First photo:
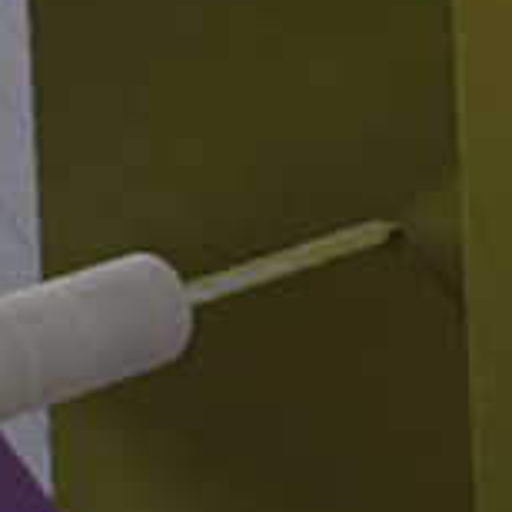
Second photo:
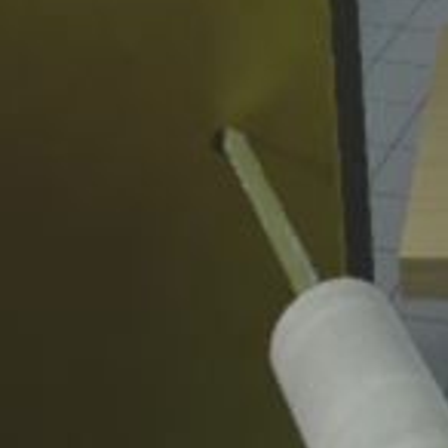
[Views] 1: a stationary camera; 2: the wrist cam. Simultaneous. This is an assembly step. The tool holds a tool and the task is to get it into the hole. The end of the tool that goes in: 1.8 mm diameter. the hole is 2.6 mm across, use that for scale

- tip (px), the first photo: x=395, y=225
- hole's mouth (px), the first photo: x=395, y=239
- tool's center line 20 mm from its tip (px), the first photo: x=254, y=273
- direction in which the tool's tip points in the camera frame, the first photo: [0.58, -0.04, 0.81]
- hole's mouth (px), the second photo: x=224, y=141
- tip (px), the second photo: x=227, y=128
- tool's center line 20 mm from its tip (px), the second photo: x=283, y=239
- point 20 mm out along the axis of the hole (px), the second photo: x=209, y=273
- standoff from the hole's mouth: 0.2 mm
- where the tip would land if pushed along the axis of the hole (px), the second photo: x=227, y=127
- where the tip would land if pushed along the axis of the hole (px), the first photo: x=397, y=224
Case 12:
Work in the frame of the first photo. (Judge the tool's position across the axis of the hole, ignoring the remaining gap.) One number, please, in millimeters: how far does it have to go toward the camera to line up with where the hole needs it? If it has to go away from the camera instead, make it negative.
-0.8 mm
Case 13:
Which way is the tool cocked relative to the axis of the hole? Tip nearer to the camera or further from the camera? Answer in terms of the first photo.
further
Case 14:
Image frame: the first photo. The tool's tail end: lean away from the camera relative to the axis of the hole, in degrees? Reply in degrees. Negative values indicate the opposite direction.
-15
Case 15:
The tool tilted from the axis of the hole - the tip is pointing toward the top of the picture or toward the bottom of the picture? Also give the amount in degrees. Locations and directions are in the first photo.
up, 3 degrees
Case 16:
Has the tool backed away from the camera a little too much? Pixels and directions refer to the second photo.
No
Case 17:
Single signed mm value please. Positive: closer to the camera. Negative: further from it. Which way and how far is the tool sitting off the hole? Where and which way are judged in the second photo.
1.4
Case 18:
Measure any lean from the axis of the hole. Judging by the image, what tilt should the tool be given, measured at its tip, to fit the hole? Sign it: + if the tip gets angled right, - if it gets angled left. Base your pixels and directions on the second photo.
15°
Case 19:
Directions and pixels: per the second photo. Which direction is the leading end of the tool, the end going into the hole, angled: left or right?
left
